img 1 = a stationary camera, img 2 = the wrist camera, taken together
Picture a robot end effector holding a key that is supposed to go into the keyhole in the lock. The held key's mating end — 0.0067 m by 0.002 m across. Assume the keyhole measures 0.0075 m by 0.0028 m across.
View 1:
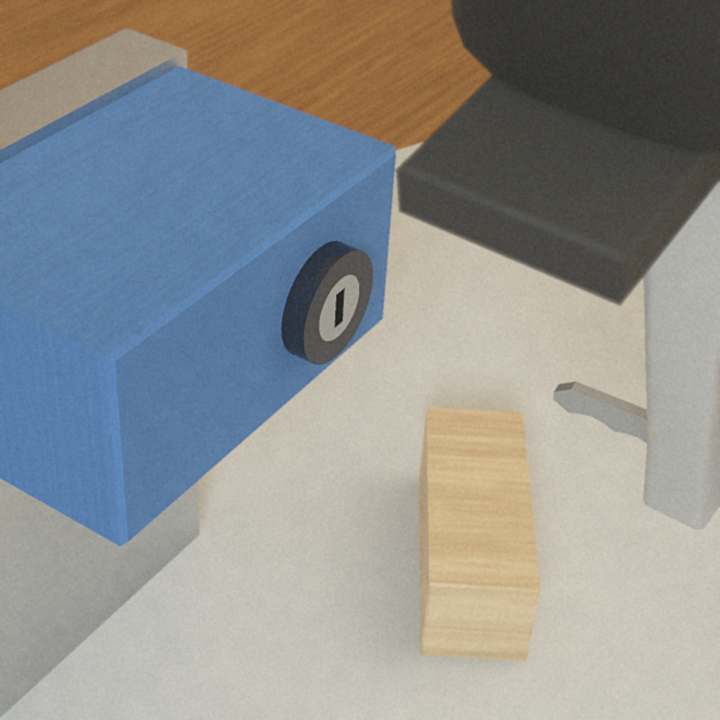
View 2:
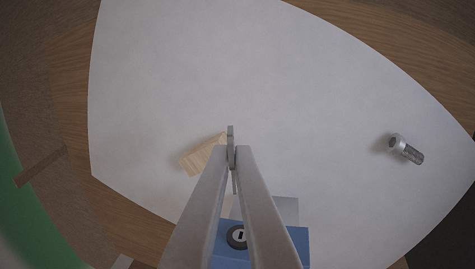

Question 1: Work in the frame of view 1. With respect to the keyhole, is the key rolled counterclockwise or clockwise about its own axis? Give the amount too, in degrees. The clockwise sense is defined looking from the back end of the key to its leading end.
12° counterclockwise

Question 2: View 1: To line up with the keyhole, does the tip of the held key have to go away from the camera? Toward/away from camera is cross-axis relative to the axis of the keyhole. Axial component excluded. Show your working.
View 1: leading end at [555, 391], keyhole at [339, 308]
View 2: leading end at [234, 193], keyhole at [240, 235]
Let g be the gap along the axis, d the offset away from view 1's camera, and s the offset downward in view 1
s ≈ -1.7 mm
In view 1 it looks 39.2 mm out along the axis: 0.9 g + 0.43 d = 39.2
In view 2 it looks -3.6 mm across the axis (right is positive): -0.62 d + 0.78 s = -3.6
Solving: g = 41.8 mm, d = 3.7 mm
Answer: No

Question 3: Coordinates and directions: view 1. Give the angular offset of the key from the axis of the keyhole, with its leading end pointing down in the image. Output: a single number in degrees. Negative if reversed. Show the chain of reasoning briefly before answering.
Leading end at [555, 391]
10 mm back along its center line: [610, 413]
If it were straight, that would be at [609, 415]
The difference has a component of 1.7 px up in the image
At about 6.02 px/mm, that's 1.7 / 6.02 = 0.3 mm
Its back end leans asin(0.3 / 10) = 2° that way, so its leading end points down in the image
Answer: 2

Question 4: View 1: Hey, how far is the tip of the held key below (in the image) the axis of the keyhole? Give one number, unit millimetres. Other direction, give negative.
-1.7

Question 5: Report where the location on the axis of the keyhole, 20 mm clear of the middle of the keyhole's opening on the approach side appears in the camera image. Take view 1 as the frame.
[434, 349]

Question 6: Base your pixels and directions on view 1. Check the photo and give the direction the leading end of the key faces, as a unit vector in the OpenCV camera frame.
[-0.86, -0.36, 0.38]

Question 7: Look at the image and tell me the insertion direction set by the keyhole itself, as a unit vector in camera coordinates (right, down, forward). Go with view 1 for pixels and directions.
[-0.83, -0.38, 0.41]

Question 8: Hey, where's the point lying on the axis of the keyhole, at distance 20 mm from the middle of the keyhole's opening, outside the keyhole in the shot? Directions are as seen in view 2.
[240, 218]

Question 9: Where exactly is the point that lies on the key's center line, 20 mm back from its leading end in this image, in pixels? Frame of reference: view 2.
[232, 167]

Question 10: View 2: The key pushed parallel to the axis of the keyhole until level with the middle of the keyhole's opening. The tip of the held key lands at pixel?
[236, 233]

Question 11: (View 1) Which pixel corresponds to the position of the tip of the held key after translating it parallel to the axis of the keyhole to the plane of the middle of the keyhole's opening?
[350, 302]

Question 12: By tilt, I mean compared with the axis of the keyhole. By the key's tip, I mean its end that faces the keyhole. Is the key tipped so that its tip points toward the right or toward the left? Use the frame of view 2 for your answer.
Its tip points toward the right.

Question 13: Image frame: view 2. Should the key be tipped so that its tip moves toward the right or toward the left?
Its tip should move toward the left.
